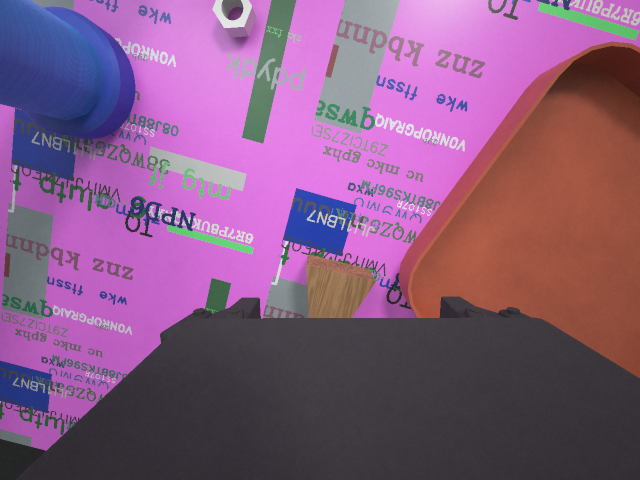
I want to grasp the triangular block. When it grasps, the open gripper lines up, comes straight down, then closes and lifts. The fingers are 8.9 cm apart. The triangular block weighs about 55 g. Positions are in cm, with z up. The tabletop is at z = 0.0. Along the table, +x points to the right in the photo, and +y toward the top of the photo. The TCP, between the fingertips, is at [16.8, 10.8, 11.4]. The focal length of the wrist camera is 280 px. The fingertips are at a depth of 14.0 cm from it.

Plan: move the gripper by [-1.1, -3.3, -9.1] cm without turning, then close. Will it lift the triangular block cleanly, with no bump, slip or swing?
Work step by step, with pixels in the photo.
Open fingertips: [274, 304] and [380, 304]
Their height above the table: 2.4 cm
Way in: clear.
The fingers overlap it by 1.1 cm from their tips.
Width at the pads: 4.3 cm
Once gripped, the pads press on it about 15° from head-on.
Weight: about 55 g
Center of mass: [330, 301], 0.2 cm horizontally from the middle of where it's gripped
The pads can hold that.
Answer: Yes
